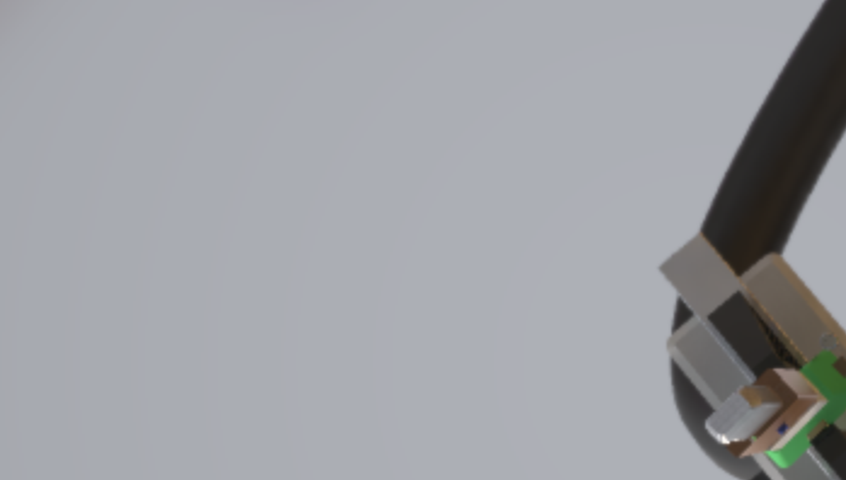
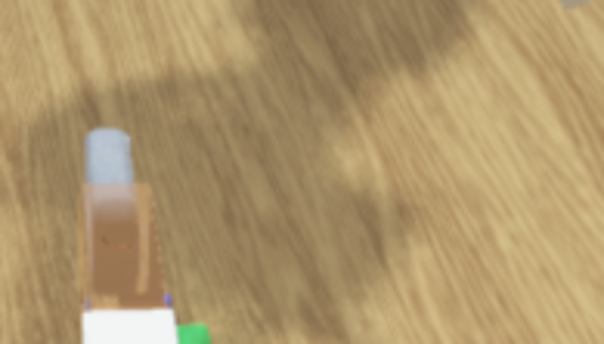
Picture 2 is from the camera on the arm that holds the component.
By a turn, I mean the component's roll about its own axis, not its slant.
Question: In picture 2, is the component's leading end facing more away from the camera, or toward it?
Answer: Away
